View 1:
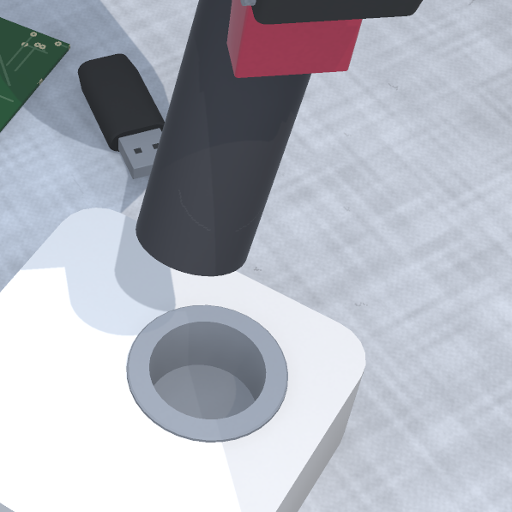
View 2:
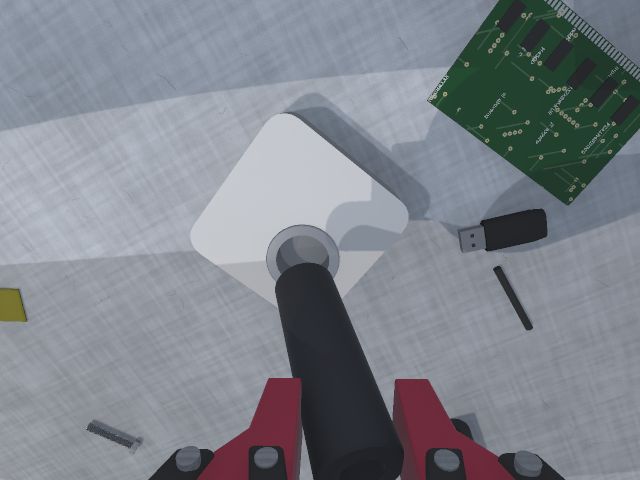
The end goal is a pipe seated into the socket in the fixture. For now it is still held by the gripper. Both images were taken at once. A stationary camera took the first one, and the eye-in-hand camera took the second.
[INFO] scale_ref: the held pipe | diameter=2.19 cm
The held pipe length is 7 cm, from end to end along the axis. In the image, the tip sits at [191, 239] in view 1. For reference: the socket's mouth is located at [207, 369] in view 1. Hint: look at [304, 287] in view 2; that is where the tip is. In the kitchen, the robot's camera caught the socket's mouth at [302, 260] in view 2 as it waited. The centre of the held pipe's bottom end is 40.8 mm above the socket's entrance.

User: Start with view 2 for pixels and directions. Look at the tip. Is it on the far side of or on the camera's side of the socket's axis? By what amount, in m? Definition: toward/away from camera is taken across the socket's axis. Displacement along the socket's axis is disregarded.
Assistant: Camera's side, 0.0061 m

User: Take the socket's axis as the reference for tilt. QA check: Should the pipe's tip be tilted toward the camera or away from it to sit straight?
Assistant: The tip should be tilted 11° away from the camera.

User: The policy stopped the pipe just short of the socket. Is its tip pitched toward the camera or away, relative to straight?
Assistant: Its tip is pitched toward the camera.

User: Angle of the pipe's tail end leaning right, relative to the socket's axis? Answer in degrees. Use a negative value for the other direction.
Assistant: 15

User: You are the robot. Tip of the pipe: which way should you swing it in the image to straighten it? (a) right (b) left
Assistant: a
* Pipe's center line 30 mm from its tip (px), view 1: [234, 105]
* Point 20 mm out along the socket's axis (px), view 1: [215, 314]
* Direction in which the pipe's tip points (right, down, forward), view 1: [-0.19, 0.78, 0.60]
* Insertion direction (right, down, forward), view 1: [0.01, 0.62, 0.79]
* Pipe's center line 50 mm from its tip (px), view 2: [339, 401]
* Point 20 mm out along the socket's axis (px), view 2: [300, 278]
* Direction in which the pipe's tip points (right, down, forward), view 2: [-0.20, -0.52, 0.83]
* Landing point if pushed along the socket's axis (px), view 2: [308, 249]
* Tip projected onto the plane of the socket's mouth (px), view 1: [178, 359]

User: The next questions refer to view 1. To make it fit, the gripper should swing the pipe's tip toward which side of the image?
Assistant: Right

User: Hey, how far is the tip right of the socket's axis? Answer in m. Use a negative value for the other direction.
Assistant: -0.0063

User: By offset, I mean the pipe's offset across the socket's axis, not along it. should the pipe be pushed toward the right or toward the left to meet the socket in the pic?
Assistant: toward the right
